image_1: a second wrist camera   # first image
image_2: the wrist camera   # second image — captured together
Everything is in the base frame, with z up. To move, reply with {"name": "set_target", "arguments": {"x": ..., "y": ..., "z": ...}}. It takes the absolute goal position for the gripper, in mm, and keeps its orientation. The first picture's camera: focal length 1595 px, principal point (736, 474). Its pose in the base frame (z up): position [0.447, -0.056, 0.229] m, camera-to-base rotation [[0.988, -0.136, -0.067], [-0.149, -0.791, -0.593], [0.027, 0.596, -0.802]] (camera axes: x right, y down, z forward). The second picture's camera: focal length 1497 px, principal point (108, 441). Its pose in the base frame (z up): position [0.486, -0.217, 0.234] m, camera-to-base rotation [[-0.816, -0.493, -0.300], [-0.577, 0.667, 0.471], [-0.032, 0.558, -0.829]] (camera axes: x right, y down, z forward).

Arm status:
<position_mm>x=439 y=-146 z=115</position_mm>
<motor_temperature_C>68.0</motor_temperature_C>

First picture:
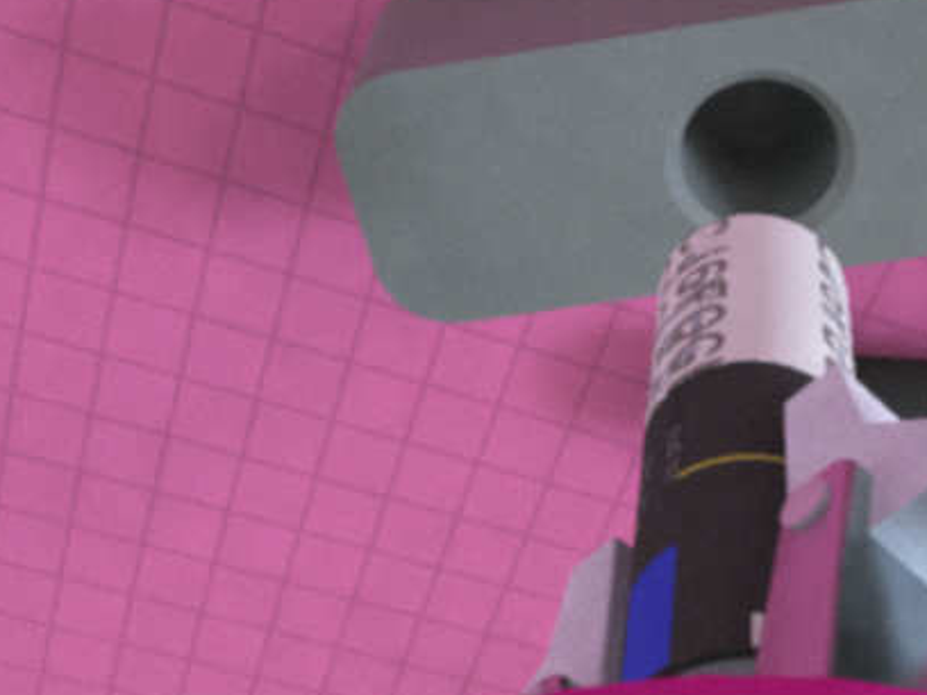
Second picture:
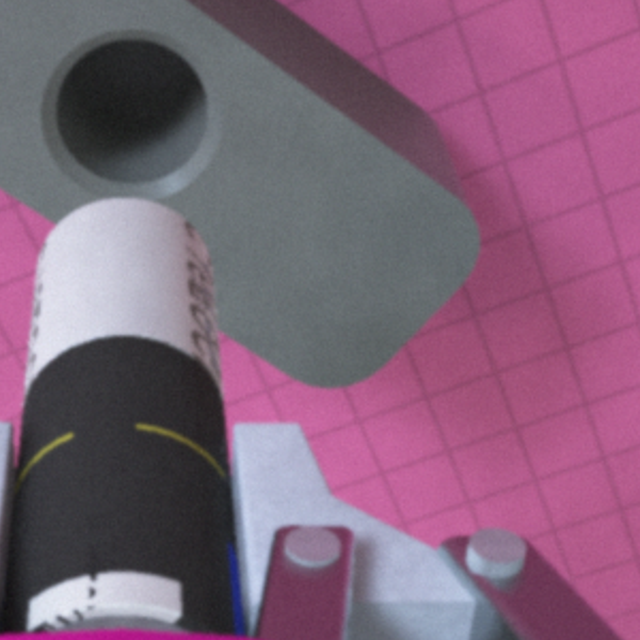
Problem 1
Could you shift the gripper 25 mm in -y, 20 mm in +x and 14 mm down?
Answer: {"name": "set_target", "arguments": {"x": 459, "y": -171, "z": 101}}
